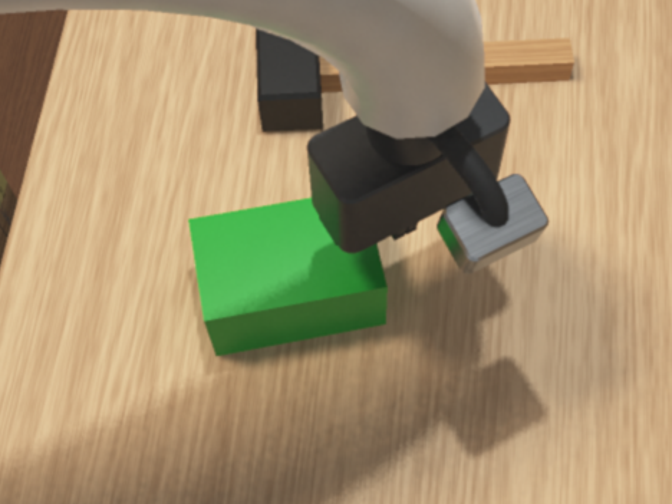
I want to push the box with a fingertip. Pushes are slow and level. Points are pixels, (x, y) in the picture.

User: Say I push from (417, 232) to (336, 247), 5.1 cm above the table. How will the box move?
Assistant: It slides along with almost no turn.
